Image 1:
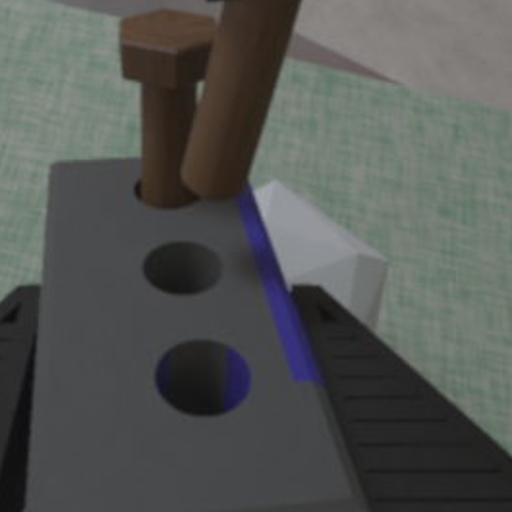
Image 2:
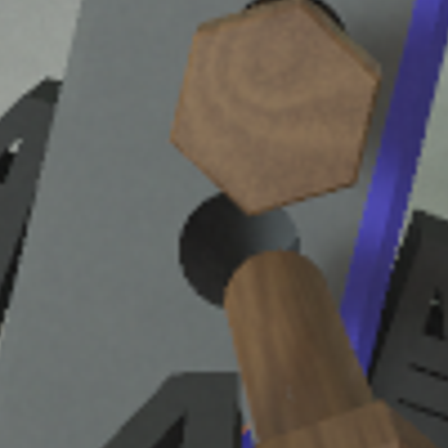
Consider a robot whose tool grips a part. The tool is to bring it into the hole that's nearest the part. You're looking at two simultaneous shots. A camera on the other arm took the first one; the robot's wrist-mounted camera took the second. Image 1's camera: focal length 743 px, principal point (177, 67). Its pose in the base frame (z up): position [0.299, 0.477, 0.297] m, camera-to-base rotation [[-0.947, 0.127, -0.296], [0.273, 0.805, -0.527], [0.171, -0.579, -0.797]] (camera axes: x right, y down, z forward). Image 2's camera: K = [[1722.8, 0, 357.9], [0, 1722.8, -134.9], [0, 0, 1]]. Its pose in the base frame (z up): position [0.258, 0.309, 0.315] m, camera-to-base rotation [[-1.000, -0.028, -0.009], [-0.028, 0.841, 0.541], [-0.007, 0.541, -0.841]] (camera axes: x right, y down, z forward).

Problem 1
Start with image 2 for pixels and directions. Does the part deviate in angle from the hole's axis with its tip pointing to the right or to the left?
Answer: Left

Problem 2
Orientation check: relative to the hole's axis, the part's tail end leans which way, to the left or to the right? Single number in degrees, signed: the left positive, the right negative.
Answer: -10

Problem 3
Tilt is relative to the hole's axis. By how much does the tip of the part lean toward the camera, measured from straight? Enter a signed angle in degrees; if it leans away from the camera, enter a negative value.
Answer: 4°
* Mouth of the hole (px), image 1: (182, 267)
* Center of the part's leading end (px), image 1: (211, 186)
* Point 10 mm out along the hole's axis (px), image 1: (183, 215)
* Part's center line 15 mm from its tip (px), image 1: (234, 102)
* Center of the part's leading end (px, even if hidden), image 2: (275, 294)
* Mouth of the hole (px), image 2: (239, 250)
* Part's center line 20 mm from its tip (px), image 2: (304, 384)
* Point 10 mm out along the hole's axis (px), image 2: (233, 277)
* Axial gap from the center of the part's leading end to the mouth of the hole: 14.6 mm
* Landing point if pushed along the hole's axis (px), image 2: (280, 252)
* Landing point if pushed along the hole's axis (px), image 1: (208, 262)

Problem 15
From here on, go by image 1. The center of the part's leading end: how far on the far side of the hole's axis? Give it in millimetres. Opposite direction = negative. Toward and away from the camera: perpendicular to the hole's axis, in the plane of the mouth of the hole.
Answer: 1.4

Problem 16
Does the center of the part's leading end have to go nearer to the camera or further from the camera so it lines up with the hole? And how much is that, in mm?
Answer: 1.4 mm nearer
